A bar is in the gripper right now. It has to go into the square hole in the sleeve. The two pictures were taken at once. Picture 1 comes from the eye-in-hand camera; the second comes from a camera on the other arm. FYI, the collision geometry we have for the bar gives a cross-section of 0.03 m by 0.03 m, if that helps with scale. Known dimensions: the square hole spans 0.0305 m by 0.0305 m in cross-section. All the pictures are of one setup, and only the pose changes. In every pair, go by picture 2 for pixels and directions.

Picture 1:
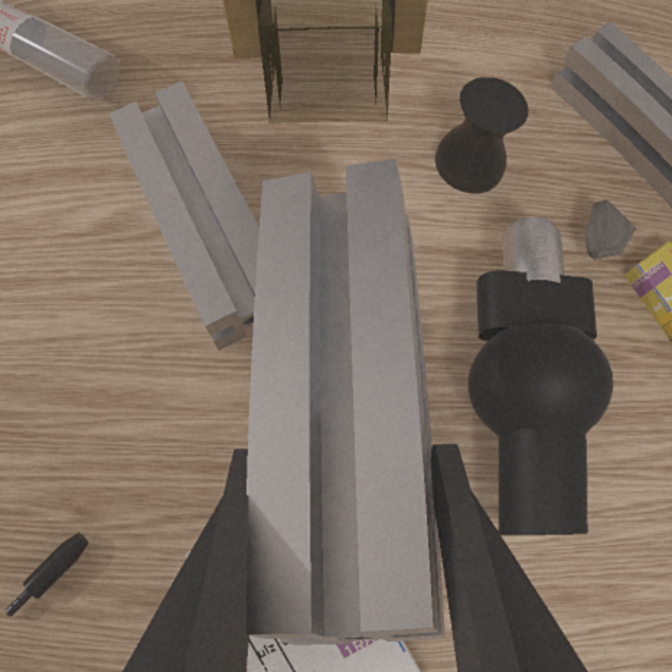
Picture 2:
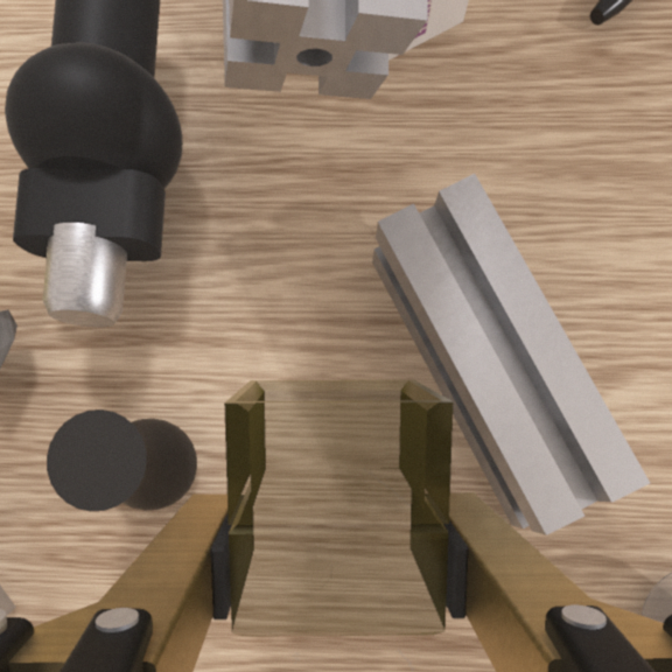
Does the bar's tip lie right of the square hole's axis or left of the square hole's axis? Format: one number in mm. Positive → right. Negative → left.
-3.7
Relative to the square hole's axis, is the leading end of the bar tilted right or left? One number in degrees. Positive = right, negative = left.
0
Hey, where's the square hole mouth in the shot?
(334, 389)

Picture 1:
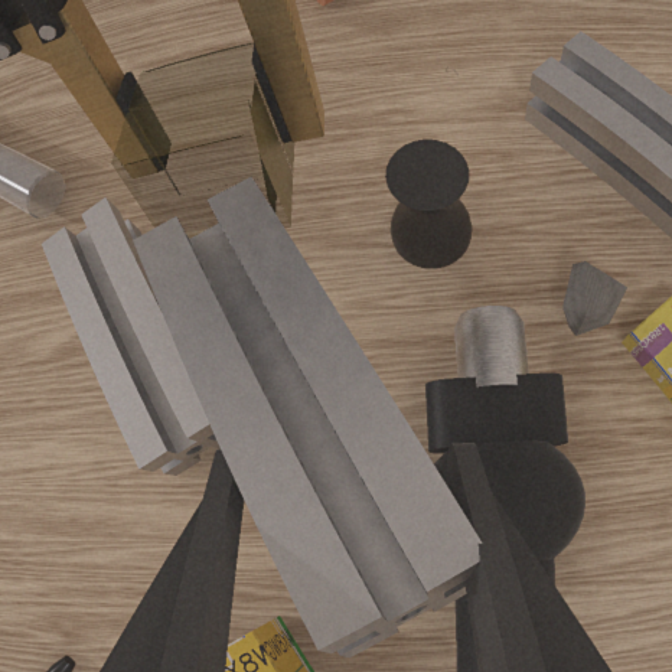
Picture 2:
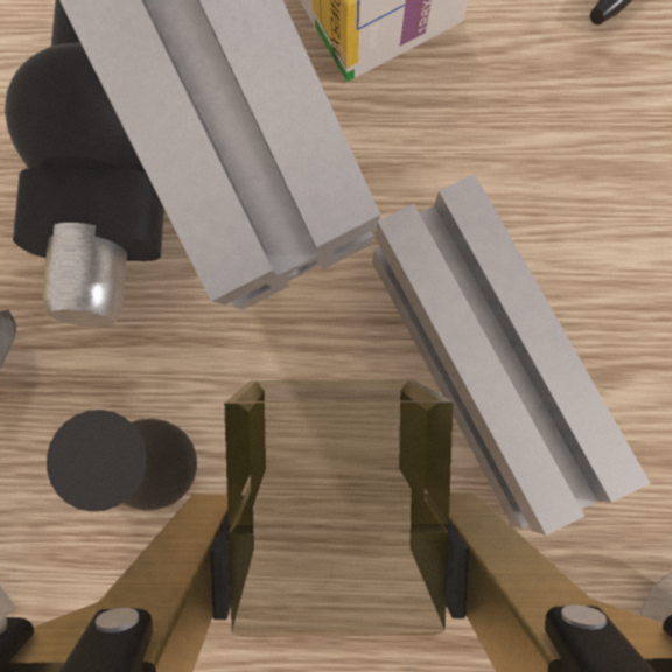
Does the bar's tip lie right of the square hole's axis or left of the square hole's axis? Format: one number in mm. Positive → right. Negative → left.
-6.3
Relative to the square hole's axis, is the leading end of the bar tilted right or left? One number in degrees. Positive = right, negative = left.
26
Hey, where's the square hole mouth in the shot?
(334, 389)

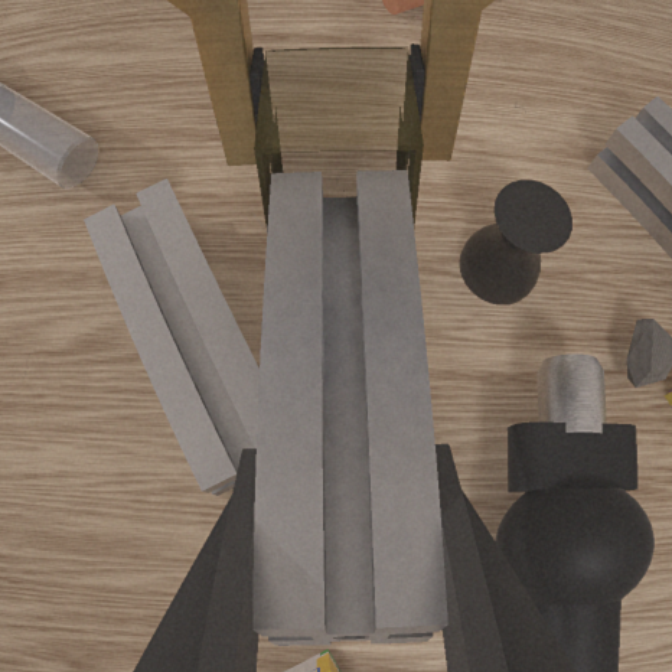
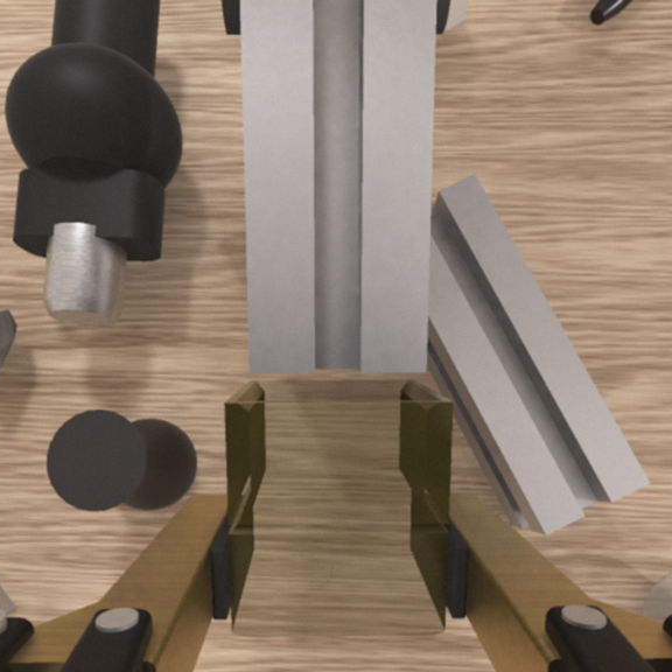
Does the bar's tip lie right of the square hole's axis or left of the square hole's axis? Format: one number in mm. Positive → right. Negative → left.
0.0
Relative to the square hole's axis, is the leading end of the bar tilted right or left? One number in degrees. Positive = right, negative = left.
0
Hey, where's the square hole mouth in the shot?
(334, 389)

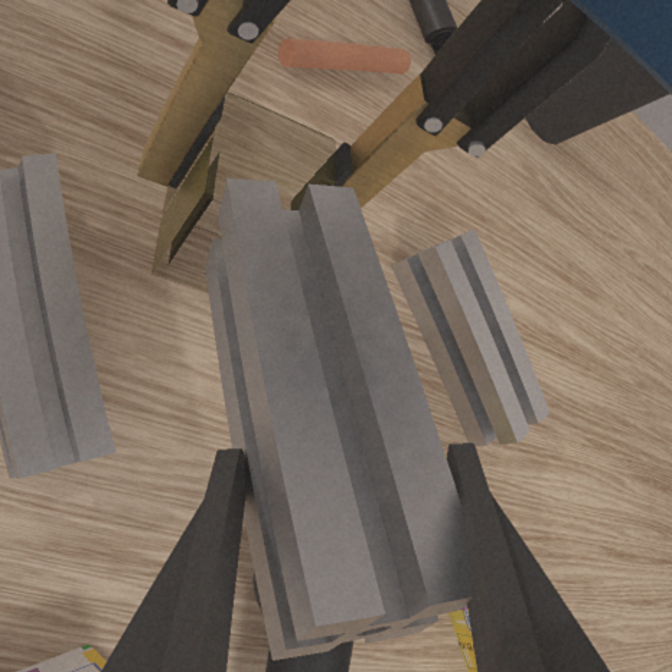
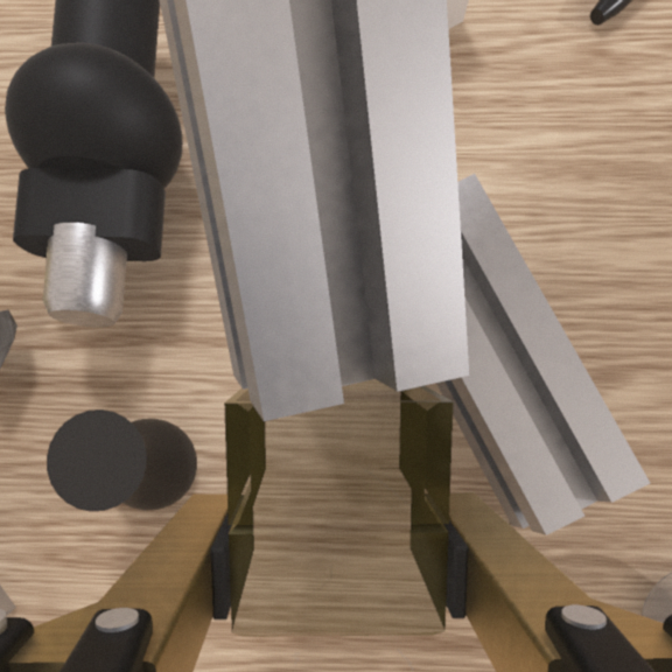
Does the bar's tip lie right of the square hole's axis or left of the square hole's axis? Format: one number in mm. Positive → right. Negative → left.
0.5
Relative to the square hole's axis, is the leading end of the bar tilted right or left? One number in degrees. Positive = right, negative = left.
8
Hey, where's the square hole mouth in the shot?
(334, 389)

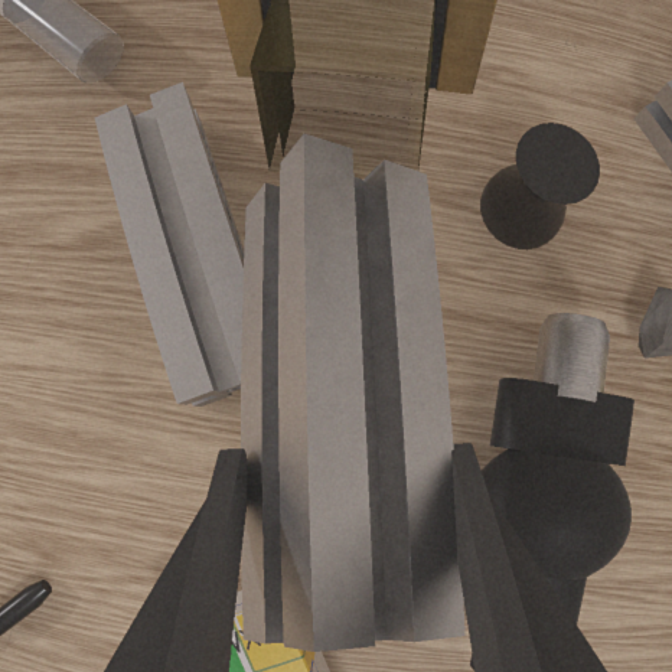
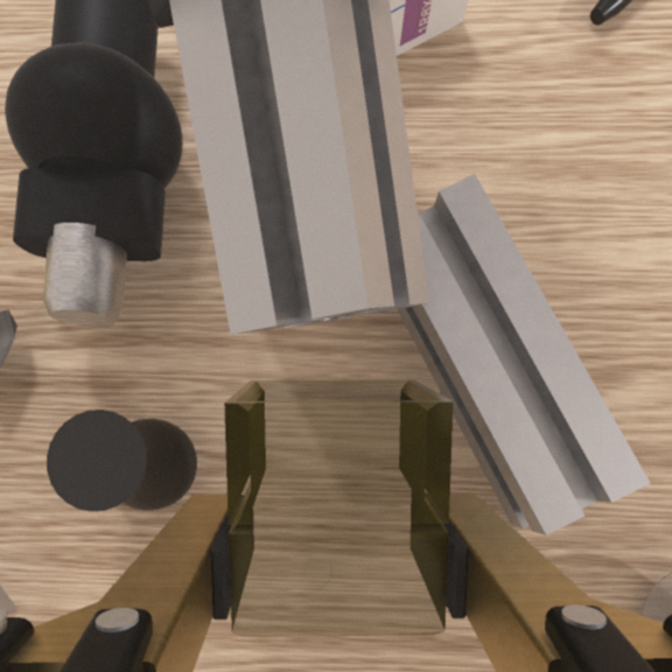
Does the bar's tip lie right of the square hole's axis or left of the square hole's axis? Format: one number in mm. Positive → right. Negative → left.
-0.2
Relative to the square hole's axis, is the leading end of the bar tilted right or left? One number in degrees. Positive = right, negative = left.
9
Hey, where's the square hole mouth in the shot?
(334, 389)

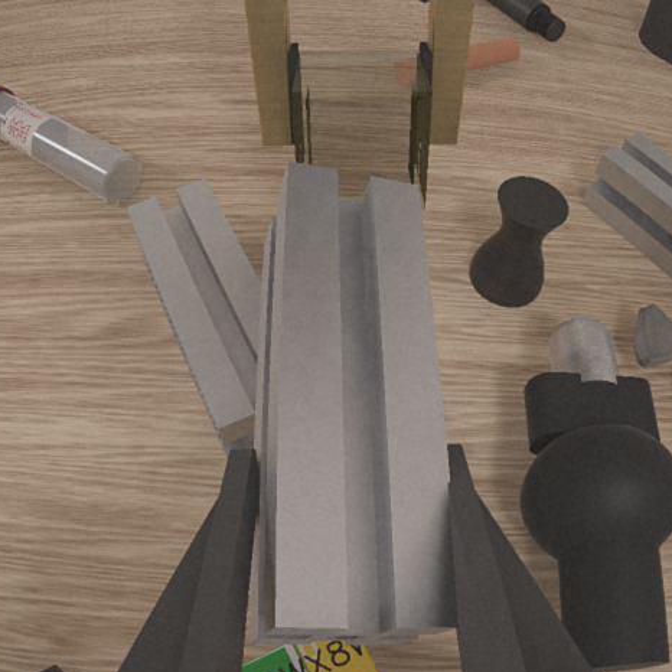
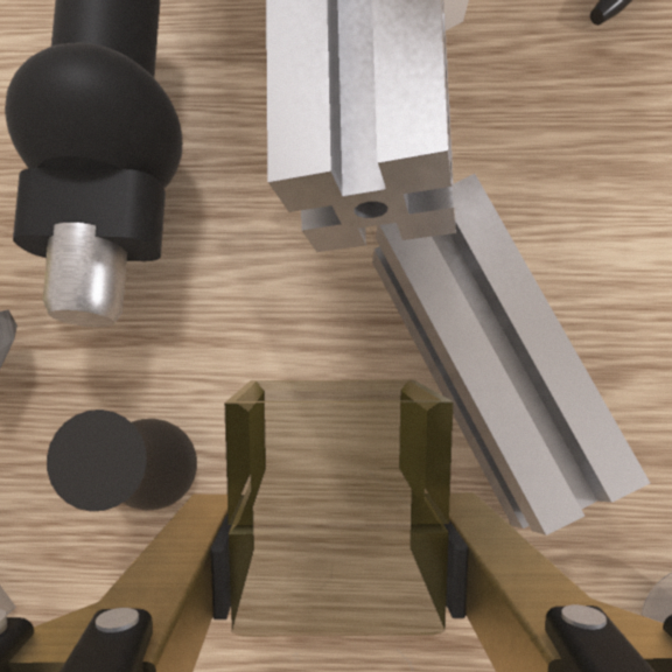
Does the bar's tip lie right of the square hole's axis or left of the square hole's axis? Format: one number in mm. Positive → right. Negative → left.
6.7
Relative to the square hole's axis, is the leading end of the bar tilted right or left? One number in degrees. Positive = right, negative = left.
2
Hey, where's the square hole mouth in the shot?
(334, 389)
